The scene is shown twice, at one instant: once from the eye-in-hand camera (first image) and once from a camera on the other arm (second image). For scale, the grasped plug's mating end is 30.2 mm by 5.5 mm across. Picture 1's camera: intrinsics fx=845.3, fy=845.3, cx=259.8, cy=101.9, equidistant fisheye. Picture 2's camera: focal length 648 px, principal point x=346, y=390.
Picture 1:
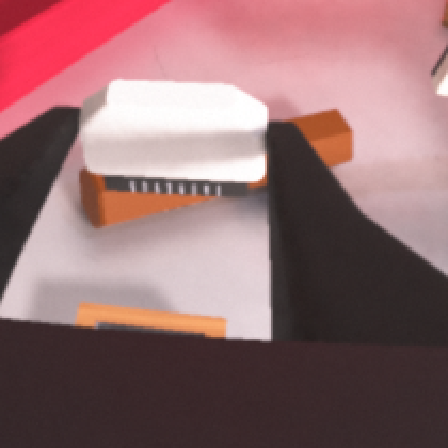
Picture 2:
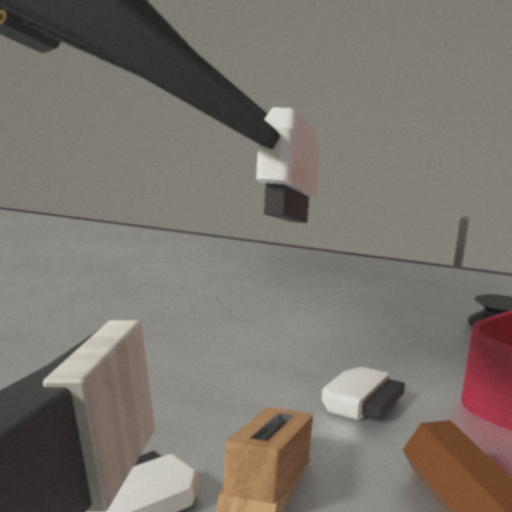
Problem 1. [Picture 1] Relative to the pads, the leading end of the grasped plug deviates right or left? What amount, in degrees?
Right, 2°

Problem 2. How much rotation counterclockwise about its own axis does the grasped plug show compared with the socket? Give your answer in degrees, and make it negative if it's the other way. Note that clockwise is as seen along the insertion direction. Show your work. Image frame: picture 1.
Across its leading end, its midline runs from x=107, y=181 to x=248, y=188
Matched to the socket, that would run from x=107, y=179 to x=247, y=189
So it's rolled about 2° counterclockwise
So: 2

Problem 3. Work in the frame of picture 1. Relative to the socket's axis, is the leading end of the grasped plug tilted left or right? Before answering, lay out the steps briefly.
Leading end at x=177, y=185
20 mm back along its center line: x=173, y=122
If it were straight, that would be at x=177, y=120
The difference has a component of 5.0 px left
At about 5.1 px/mm, that's 5.0 / 5.1 = 1.0 mm
Its tail end leans asin(1.0 / 20) = 3° that way, so its leading end points right
So: Right

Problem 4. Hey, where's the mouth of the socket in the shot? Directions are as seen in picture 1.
x=148, y=336

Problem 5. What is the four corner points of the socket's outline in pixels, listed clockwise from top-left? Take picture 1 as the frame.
x=96, y=321, x=205, y=333, x=203, y=351, x=92, y=338

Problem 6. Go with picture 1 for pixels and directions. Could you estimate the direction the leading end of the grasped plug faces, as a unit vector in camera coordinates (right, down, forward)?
[-0.03, 0.68, 0.73]

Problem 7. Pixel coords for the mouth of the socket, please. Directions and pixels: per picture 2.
x=273, y=426

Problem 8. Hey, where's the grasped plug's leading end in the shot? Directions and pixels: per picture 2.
x=287, y=219

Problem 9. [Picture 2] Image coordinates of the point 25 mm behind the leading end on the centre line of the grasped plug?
x=292, y=128

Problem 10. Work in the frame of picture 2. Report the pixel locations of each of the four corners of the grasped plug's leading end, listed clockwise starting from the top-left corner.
x=263, y=214, x=283, y=215, x=307, y=223, x=290, y=222

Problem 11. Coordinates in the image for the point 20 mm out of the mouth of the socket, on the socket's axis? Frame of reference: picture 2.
x=278, y=367

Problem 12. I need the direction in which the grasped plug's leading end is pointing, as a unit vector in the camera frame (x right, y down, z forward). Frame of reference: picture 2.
[-0.08, 0.98, 0.20]

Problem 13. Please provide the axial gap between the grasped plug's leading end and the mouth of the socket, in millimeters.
65.9 mm

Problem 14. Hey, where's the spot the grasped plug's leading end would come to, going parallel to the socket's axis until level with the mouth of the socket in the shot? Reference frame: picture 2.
x=269, y=433

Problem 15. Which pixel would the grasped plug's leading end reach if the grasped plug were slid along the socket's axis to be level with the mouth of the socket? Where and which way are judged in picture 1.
x=176, y=336

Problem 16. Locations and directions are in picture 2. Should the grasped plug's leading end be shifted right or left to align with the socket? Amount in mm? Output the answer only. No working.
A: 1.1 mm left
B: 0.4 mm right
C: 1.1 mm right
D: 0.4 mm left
C

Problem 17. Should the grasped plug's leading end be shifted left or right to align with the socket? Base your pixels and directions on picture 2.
Right
